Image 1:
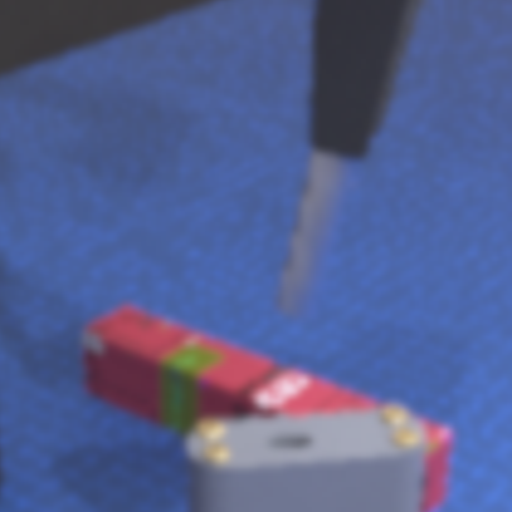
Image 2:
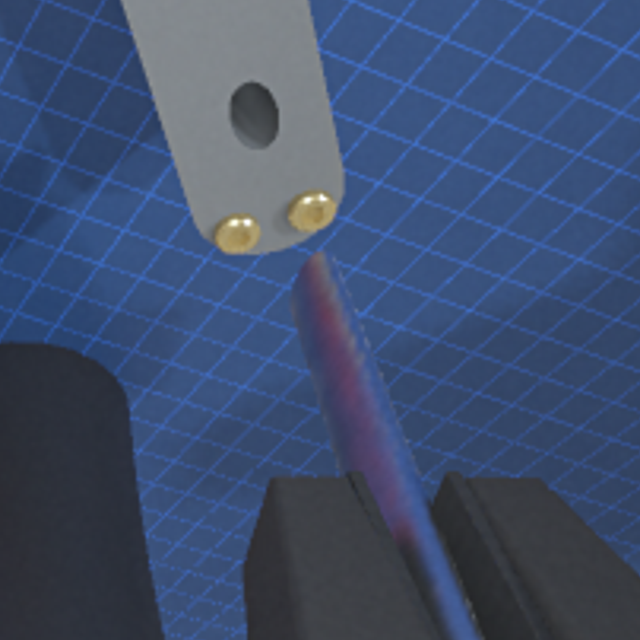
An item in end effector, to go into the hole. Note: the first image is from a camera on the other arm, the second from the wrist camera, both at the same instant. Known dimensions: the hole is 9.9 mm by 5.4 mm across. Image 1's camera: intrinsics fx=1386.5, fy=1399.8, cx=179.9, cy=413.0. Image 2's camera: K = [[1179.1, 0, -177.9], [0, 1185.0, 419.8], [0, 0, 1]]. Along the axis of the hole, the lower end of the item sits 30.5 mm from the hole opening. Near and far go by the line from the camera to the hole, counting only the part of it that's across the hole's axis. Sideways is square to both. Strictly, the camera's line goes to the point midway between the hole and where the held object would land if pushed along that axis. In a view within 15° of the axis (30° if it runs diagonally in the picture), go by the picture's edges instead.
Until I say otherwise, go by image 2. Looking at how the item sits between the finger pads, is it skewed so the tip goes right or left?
Right
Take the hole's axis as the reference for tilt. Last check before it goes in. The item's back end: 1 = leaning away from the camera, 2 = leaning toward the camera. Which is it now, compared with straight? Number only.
2
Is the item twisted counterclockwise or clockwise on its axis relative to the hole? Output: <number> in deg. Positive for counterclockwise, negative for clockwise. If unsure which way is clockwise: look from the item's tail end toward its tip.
-25
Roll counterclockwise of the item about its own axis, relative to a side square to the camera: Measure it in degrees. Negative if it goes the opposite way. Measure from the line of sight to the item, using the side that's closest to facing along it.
-29
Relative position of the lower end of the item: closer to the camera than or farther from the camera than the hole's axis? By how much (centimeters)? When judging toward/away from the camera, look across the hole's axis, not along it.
0.00 cm
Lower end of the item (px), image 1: (294, 312)
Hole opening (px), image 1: (288, 441)
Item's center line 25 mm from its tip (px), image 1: (325, 194)
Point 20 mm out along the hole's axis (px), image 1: (291, 357)
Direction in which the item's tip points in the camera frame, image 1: [-0.20, 0.85, 0.49]
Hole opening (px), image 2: (254, 116)
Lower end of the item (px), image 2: (313, 288)
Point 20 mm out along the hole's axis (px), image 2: (287, 224)
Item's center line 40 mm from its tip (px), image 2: (409, 566)
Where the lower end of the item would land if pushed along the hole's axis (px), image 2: (259, 114)
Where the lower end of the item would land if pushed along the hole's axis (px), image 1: (289, 443)
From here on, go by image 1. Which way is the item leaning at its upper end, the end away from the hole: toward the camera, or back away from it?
Back away from it
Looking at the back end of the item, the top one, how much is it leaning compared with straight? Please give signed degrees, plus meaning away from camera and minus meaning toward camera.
+2°
